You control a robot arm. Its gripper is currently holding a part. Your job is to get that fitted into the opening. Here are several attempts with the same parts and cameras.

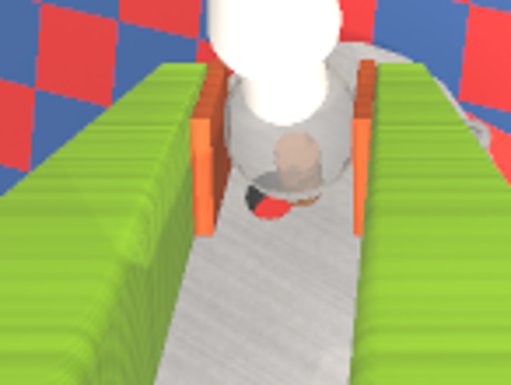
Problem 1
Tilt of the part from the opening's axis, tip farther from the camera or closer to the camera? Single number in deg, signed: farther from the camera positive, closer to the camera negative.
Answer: +1

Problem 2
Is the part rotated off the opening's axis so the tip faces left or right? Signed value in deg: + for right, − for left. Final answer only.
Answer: -1
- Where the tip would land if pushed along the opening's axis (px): x=303, y=194
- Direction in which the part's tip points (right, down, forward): [0.00, 0.56, 0.83]
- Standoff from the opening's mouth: 2.0 mm

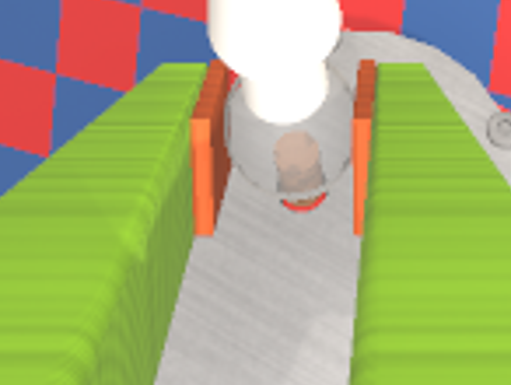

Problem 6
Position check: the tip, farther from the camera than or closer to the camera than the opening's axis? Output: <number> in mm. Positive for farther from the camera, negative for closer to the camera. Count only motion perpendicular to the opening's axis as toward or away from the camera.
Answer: 0.0

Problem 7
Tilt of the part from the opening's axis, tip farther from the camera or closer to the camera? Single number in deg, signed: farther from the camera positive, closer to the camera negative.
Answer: 0

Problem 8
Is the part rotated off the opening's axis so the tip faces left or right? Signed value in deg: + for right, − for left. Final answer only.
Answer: 0
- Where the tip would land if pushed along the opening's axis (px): x=302, y=187
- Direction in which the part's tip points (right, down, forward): [0.00, 0.56, 0.83]
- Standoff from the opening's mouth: 0.1 mm

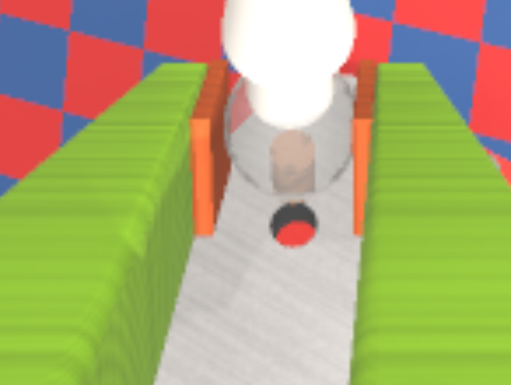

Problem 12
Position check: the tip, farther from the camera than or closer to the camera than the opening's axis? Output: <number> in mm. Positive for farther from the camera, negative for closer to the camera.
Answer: -1.2

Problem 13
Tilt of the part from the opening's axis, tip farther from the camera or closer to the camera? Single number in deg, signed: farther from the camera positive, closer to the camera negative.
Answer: +2

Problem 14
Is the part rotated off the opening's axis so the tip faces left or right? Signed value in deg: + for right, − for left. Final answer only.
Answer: -3
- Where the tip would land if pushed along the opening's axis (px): x=302, y=232
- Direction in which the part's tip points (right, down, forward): [-0.06, 0.54, 0.84]
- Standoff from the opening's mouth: 15.3 mm
